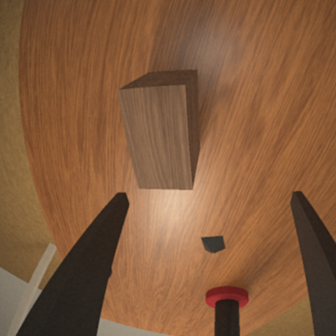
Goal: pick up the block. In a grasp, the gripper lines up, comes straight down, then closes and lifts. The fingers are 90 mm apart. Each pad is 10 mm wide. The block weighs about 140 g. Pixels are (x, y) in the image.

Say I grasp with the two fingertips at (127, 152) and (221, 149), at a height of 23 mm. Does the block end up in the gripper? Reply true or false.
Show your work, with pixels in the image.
Way in: clear.
The fingers overlap it by 43 mm from their tips.
Width at the pads: 44 mm
Once gripped, the pads press on it head-on.
Weight: about 140 g
Center of mass: (167, 125), 29 mm horizontally from the middle of where it's gripped
The pads can hold that.
Answer: true
